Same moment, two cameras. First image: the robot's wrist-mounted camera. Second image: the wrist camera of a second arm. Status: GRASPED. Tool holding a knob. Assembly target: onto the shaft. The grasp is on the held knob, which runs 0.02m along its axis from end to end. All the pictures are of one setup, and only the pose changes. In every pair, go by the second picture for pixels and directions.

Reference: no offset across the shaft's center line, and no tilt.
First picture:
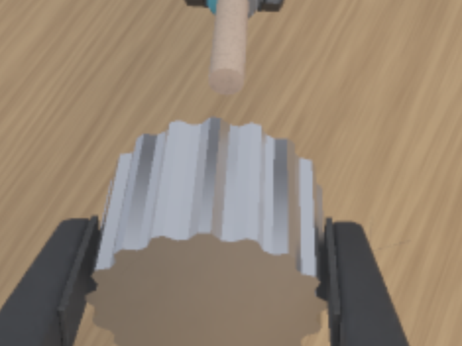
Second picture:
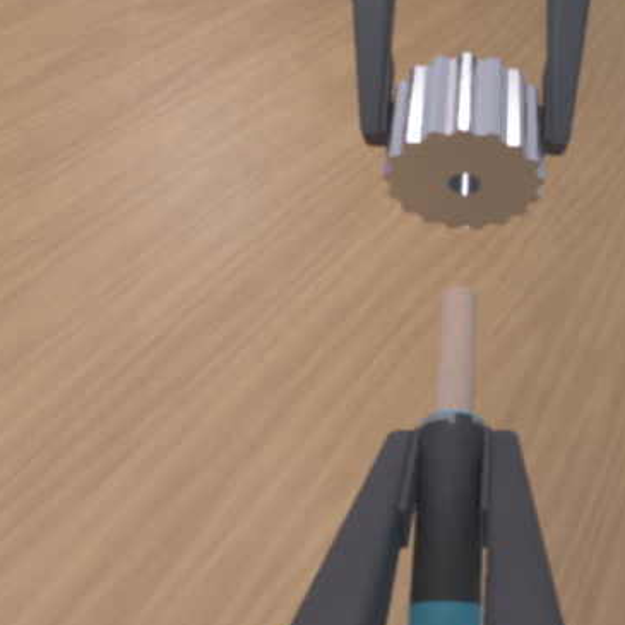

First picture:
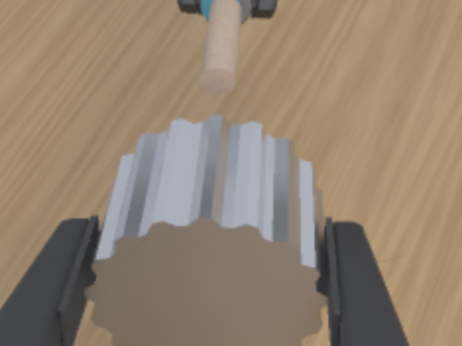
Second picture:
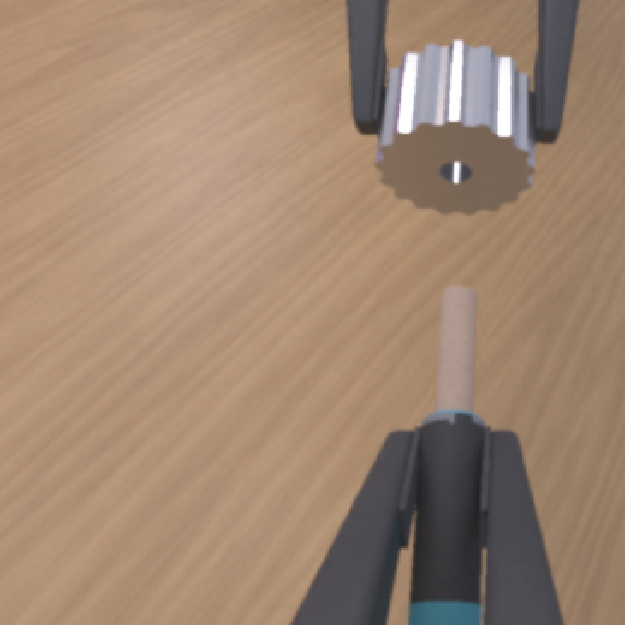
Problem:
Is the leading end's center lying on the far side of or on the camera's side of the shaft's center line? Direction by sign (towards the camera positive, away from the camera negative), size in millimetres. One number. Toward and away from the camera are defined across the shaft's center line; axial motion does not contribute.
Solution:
0.2
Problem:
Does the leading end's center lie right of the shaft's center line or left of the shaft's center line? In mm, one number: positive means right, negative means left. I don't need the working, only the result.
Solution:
-1.8
